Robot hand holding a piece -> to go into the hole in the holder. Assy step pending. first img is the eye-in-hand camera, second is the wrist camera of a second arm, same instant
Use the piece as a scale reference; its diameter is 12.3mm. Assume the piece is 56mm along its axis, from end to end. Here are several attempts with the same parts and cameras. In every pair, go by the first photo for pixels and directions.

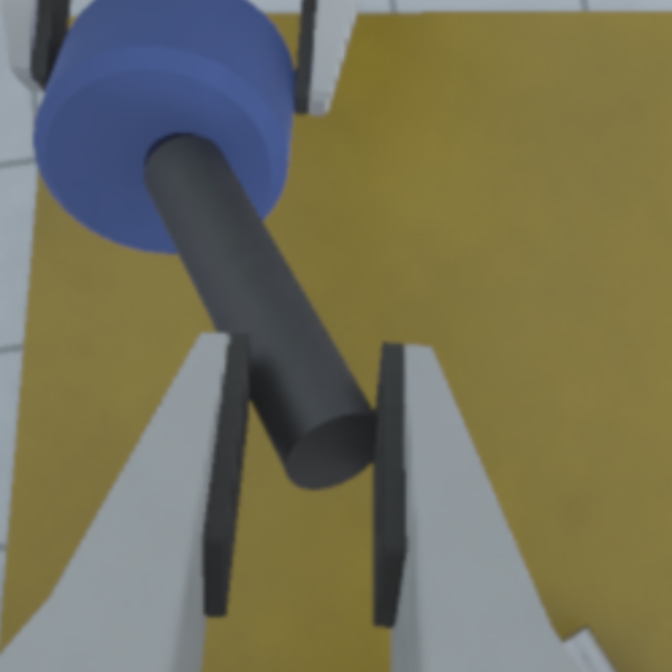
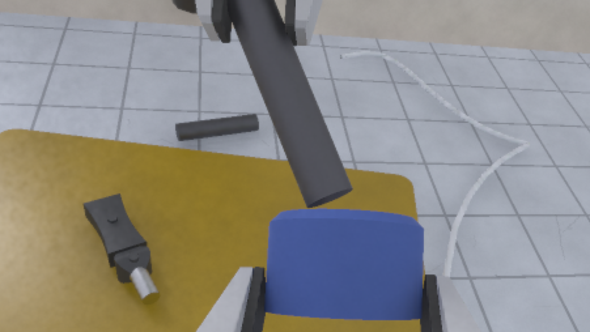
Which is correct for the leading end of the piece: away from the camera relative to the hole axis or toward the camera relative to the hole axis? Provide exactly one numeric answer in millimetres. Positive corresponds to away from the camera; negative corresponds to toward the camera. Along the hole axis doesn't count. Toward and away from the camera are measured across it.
-2.6
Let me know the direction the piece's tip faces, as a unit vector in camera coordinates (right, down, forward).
[-0.38, -0.60, 0.70]

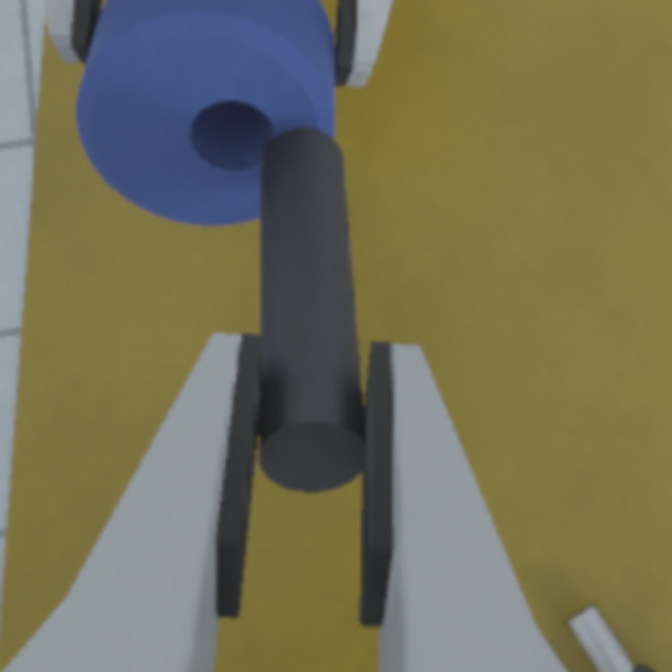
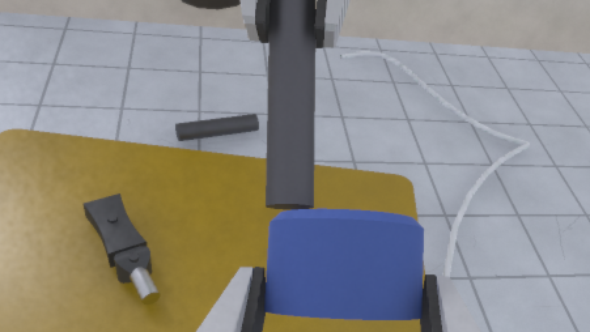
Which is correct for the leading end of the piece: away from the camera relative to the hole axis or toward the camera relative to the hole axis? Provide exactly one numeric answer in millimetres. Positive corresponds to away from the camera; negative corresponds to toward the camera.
2.2
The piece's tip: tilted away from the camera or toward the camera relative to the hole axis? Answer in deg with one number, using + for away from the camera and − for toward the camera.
0
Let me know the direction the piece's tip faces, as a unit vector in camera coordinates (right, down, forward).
[-0.03, -0.63, 0.77]
